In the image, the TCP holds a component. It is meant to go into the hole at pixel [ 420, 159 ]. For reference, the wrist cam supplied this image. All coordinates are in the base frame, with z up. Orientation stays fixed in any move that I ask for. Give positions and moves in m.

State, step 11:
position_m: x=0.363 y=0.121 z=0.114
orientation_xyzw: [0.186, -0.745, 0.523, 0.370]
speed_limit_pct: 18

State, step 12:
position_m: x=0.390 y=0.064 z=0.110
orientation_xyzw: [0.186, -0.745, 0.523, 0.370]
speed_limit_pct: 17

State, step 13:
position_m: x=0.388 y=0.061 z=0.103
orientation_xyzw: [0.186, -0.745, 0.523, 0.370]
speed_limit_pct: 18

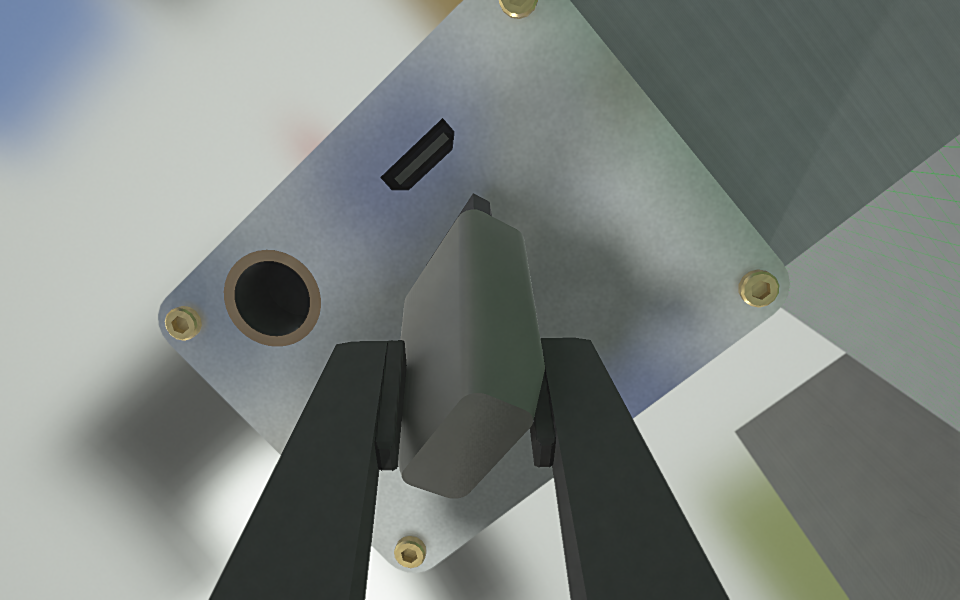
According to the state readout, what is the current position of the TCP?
x=0.388 y=0.061 z=0.103
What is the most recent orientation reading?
[0.186, -0.745, 0.523, 0.370]
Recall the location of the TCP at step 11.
x=0.363 y=0.121 z=0.114
